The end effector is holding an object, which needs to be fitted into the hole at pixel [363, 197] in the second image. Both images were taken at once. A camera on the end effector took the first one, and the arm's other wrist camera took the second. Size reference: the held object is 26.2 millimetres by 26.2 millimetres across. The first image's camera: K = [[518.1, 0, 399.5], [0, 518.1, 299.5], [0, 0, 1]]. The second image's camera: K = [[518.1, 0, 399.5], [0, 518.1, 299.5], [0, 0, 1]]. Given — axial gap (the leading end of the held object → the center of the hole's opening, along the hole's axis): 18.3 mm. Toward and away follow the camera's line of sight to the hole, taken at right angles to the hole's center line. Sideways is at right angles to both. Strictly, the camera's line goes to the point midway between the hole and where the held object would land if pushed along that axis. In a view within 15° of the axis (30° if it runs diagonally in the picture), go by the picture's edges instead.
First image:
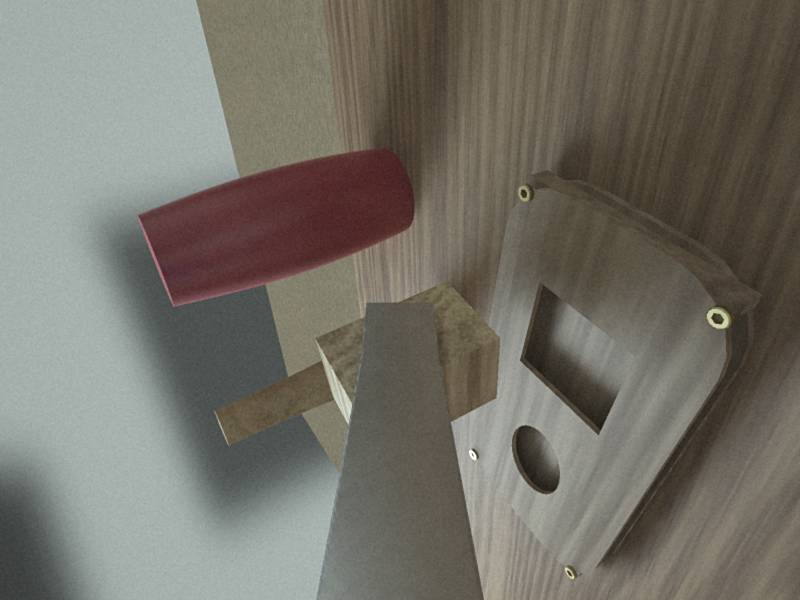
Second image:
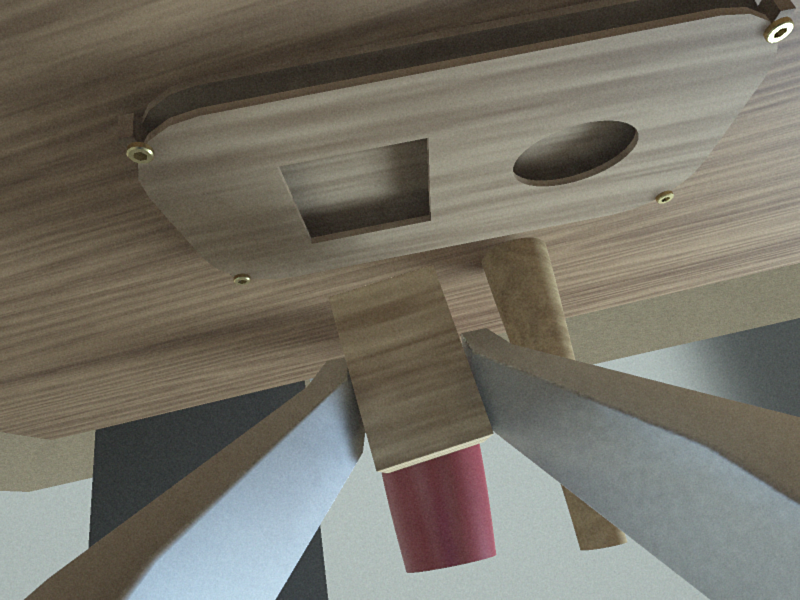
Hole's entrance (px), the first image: [569, 359]
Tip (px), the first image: [471, 339]
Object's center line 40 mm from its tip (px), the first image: [346, 399]
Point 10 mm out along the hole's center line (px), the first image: [542, 373]
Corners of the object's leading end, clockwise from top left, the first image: [446, 281], [500, 338], [496, 398], [449, 340]
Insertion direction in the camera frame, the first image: [0.85, -0.34, 0.40]
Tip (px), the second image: [386, 298]
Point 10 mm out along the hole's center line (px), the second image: [369, 232]
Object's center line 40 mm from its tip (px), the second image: [434, 450]
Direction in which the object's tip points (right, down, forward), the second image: [-0.29, -0.90, 0.33]
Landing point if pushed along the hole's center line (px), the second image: [375, 239]
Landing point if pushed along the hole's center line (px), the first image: [519, 317]
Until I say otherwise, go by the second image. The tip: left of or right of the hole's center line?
Right
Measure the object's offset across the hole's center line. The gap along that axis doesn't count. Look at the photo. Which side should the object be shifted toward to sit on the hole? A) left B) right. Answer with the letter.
A
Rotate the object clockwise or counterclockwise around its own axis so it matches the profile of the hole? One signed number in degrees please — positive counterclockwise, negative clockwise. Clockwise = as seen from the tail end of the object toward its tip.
-1
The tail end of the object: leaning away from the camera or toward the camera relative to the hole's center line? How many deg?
Away, 4°
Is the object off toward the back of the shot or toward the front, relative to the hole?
Toward the back
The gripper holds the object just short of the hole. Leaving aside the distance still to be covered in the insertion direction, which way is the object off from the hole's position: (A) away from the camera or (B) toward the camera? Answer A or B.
A
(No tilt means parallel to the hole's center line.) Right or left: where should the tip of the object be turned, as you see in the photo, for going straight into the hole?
right
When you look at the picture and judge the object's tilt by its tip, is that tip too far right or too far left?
The tip is too far left.
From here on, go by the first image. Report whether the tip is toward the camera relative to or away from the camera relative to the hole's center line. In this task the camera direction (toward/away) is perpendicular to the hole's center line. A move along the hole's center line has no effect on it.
Away
